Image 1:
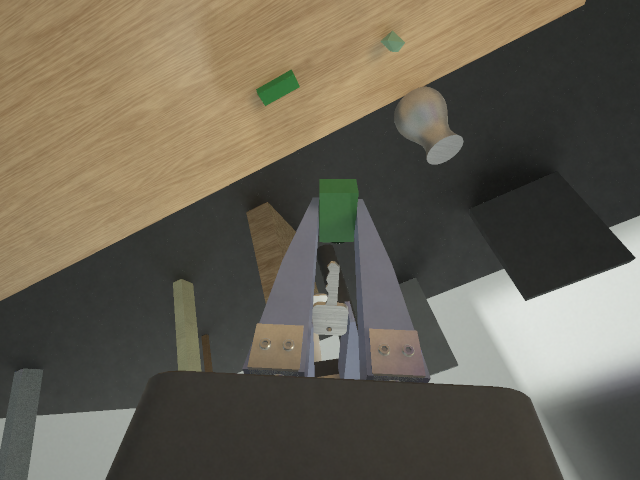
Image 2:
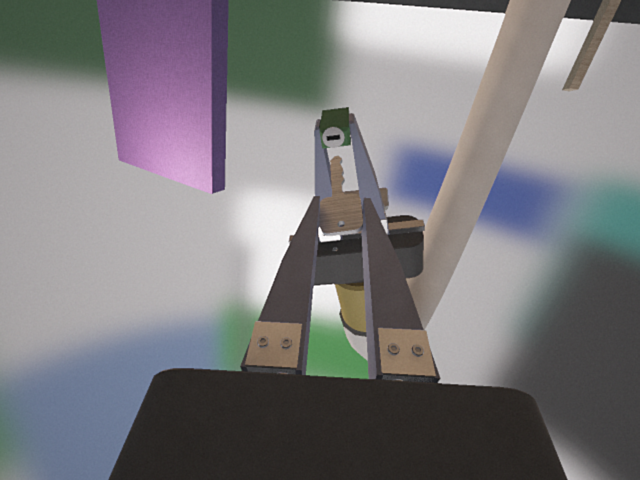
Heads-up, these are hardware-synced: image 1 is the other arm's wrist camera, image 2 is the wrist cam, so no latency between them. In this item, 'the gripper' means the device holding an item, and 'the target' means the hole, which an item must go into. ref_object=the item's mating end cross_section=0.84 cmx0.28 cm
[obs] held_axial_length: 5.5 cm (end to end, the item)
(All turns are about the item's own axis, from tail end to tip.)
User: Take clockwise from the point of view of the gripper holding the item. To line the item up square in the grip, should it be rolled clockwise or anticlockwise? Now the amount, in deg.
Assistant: 12° clockwise

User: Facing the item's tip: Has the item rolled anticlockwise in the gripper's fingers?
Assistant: no

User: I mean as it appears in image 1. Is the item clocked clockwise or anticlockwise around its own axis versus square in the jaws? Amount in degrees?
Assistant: 12° clockwise

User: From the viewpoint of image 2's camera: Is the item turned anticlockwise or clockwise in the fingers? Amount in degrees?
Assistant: 12° anticlockwise
